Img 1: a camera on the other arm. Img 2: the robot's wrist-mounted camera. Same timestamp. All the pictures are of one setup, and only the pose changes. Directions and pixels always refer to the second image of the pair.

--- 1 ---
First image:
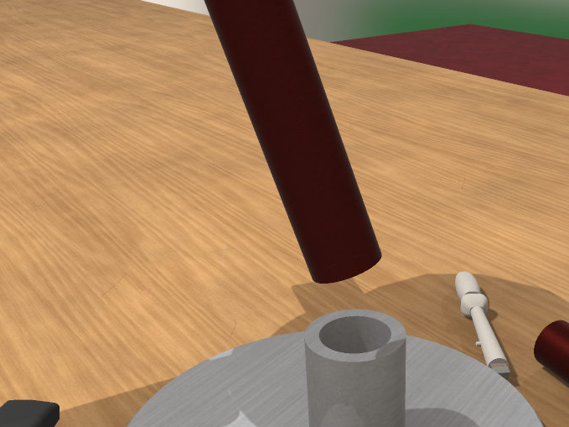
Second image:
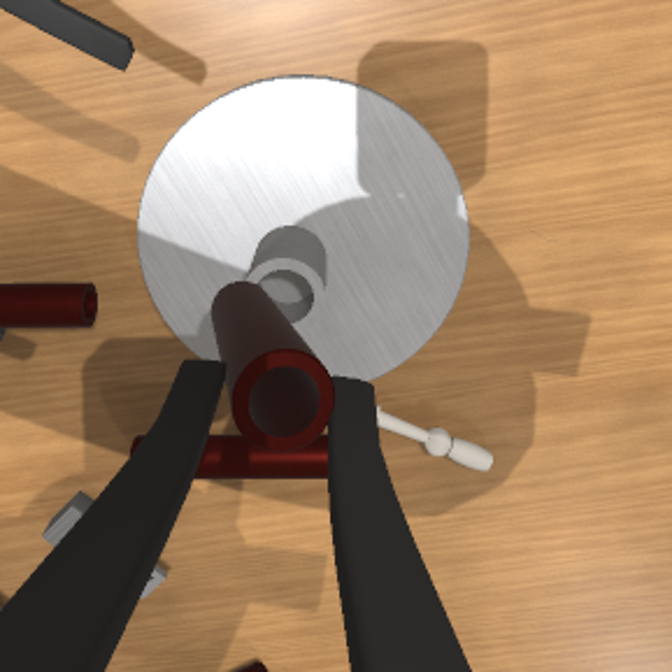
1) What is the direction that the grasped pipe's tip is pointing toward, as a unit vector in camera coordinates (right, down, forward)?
[-0.19, -0.03, 0.98]
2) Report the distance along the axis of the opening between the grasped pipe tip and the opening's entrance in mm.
23 mm

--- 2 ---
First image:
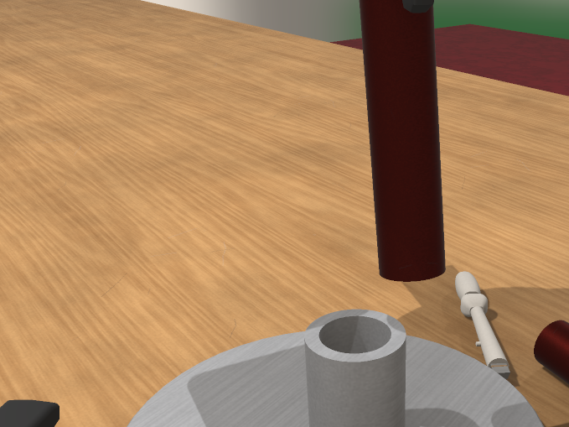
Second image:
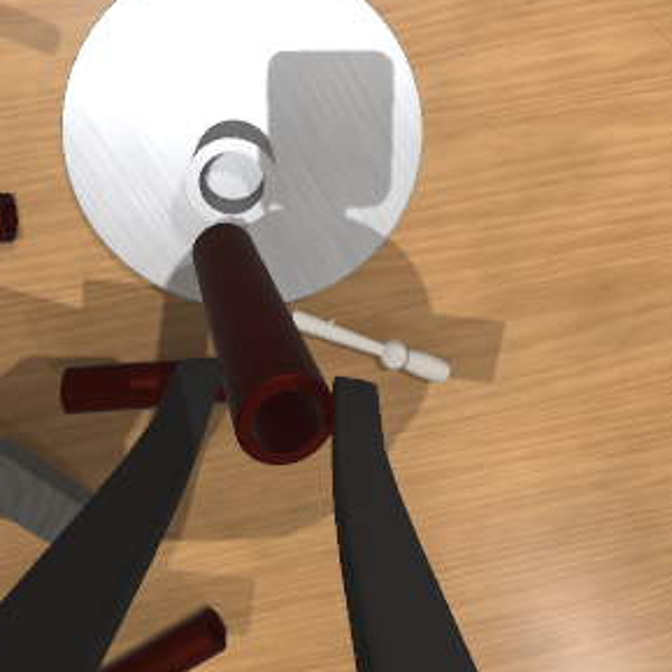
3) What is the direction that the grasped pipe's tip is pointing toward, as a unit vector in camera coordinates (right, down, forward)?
[-0.25, -0.28, 0.93]
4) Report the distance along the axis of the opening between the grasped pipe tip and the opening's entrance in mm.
14 mm

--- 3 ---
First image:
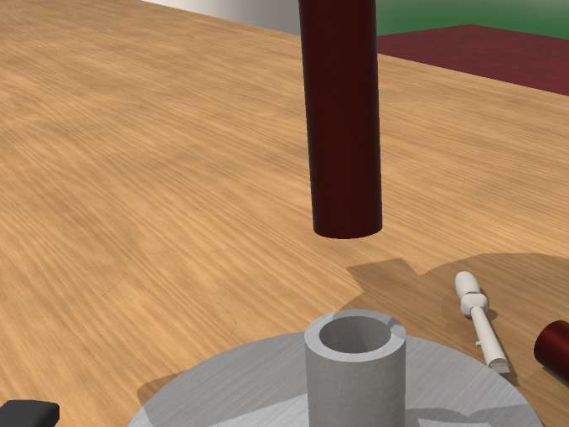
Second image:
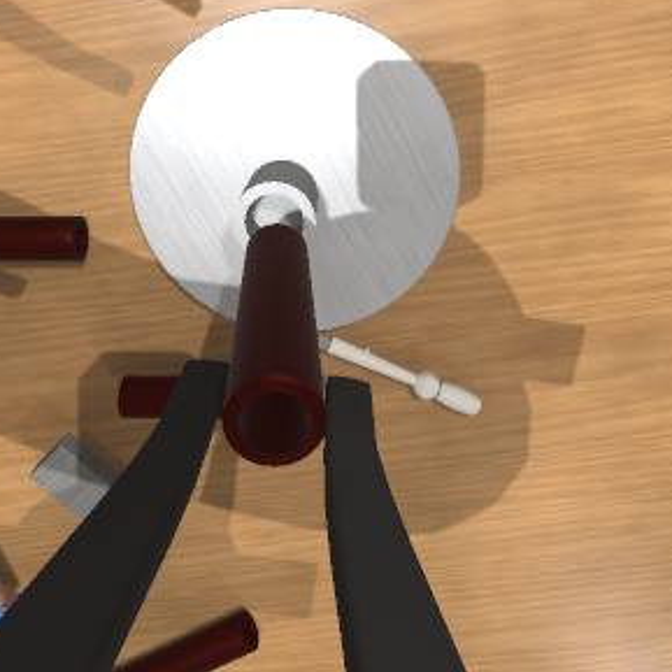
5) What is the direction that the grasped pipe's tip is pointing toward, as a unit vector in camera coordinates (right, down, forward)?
[-0.05, -0.28, 0.96]
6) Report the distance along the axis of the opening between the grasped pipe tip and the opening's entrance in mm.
26 mm

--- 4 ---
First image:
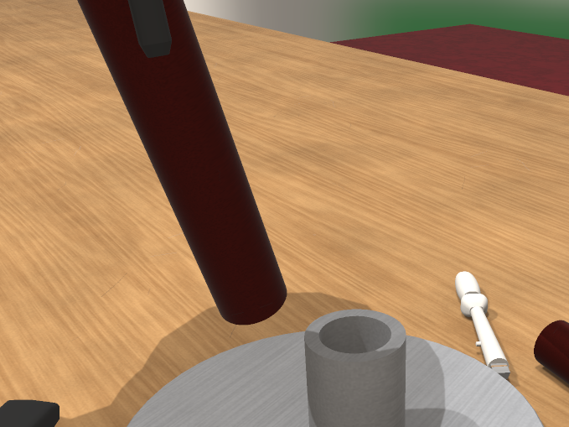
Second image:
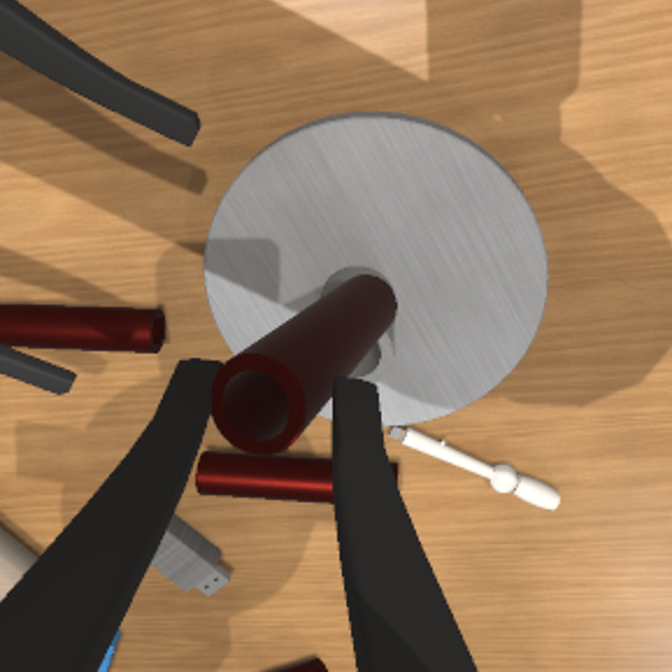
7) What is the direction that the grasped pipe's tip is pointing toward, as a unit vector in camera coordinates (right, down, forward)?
[0.29, -0.07, 0.95]
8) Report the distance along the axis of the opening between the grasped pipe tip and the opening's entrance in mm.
13 mm

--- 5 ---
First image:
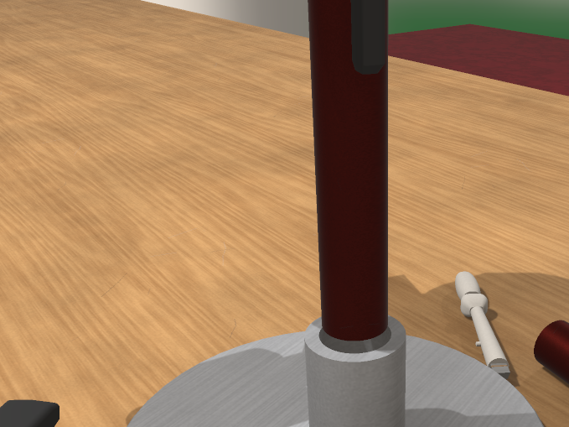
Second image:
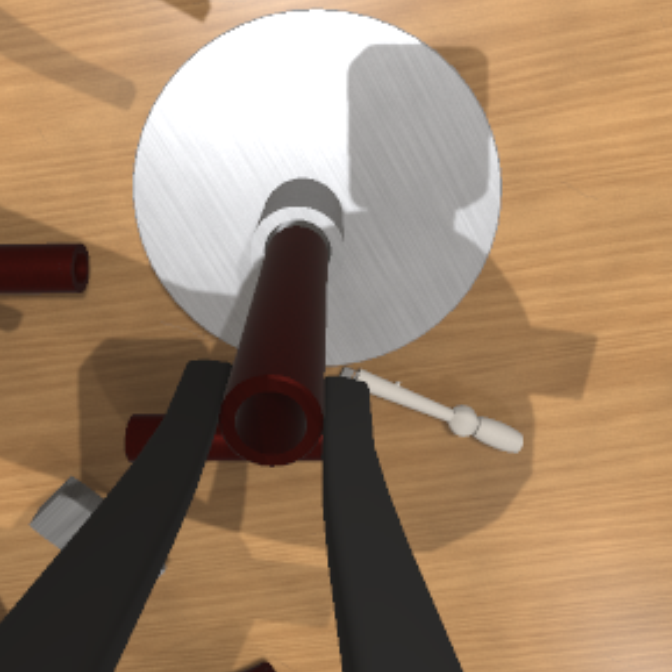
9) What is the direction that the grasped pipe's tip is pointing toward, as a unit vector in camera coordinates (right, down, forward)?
[0.03, -0.27, 0.96]
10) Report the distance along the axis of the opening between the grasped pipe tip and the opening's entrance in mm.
3 mm
